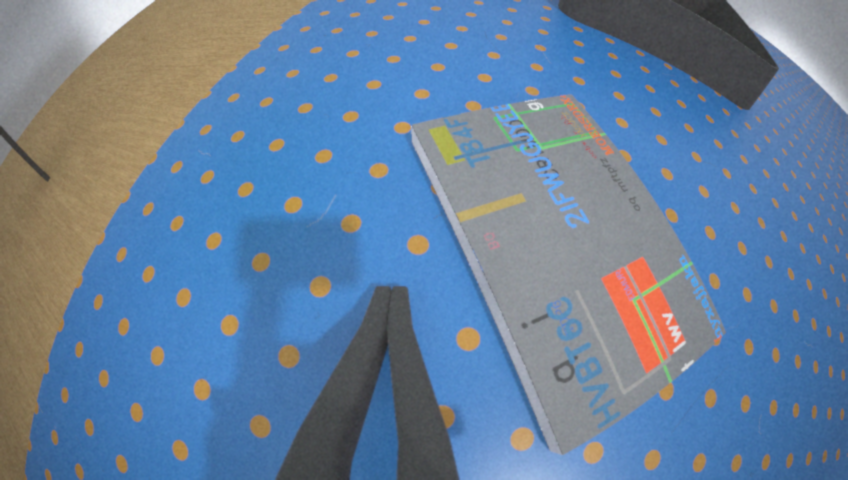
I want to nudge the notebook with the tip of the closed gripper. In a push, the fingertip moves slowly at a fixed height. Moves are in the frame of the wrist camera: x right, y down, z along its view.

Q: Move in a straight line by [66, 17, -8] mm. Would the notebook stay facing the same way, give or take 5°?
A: No

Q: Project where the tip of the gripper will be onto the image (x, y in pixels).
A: [577, 346]

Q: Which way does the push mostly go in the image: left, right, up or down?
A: right

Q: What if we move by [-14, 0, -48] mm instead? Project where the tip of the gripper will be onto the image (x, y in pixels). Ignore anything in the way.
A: [310, 335]

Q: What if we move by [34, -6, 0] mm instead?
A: [488, 280]
